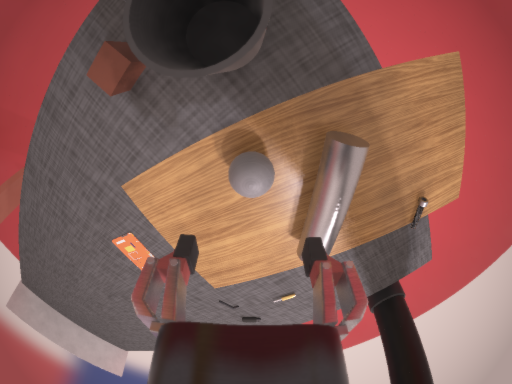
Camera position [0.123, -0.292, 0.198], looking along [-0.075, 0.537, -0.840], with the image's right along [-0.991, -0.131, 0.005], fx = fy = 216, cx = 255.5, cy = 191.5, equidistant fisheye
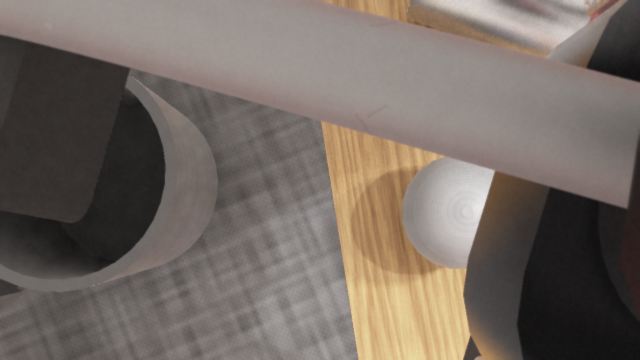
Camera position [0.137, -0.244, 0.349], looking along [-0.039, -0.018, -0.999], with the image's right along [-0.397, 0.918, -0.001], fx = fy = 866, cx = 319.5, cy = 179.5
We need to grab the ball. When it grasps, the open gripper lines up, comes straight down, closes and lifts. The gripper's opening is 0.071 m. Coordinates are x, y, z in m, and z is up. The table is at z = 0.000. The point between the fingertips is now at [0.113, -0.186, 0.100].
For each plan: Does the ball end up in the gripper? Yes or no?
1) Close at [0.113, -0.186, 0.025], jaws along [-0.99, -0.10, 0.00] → Yes
